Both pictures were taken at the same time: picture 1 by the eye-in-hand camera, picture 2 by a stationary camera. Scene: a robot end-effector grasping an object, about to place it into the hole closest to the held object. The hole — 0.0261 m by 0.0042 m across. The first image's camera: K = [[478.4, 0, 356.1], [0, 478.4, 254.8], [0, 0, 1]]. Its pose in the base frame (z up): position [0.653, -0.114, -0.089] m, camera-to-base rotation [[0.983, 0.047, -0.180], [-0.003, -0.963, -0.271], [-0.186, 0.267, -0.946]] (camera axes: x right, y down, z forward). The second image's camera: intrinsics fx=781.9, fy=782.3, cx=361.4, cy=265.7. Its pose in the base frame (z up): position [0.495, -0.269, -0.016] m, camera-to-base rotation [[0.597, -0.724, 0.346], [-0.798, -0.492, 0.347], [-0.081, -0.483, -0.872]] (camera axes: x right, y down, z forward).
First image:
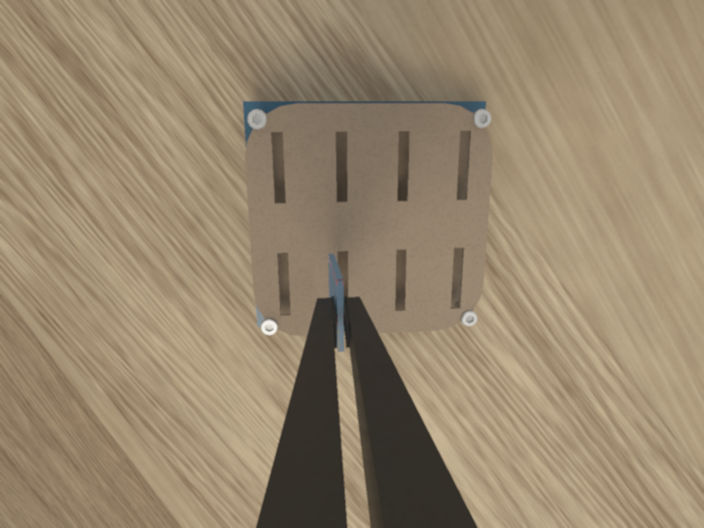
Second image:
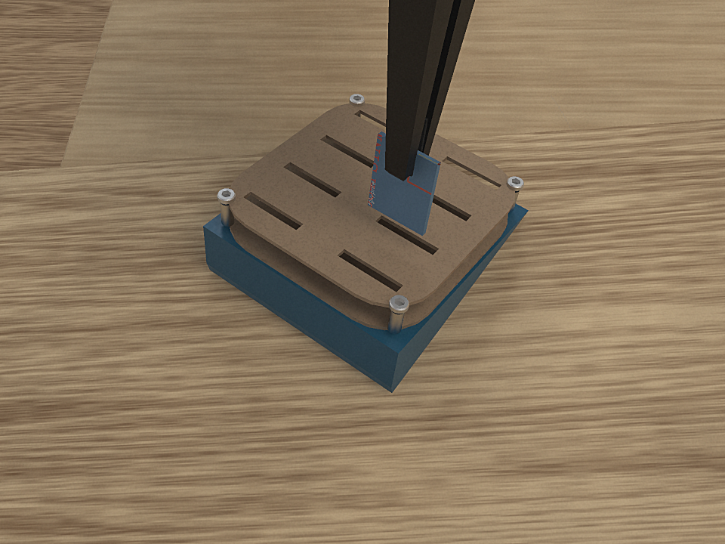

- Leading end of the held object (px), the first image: x=331, y=284
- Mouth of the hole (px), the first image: x=343, y=282
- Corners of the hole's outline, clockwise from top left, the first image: x=337, y=251, x=348, y=250, x=348, y=313, x=338, y=313
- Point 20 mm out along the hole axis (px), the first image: x=346, y=300
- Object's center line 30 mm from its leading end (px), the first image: x=339, y=314
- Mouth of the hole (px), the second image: x=406, y=234
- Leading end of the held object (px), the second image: x=396, y=219
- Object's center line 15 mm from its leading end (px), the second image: x=401, y=187
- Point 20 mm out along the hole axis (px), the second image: x=414, y=195
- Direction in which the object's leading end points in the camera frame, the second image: [-0.10, 0.70, 0.71]
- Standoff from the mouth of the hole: 9.9 mm
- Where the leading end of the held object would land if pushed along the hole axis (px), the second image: x=392, y=238
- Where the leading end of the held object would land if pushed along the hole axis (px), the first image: x=330, y=276
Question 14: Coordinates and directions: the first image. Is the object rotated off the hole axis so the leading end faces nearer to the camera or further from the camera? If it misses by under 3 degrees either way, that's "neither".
neither
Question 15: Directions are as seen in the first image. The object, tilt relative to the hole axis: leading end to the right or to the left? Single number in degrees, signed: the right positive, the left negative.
-3
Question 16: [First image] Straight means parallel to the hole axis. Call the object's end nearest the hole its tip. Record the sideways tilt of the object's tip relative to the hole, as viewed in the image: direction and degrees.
Left, 3°
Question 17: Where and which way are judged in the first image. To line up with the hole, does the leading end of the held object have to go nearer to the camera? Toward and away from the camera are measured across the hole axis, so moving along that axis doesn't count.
No
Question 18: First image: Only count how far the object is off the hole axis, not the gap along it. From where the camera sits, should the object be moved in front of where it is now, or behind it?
behind
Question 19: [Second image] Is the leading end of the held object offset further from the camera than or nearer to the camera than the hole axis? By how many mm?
Nearer, 3.1 mm
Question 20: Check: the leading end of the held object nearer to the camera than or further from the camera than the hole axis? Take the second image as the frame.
Nearer
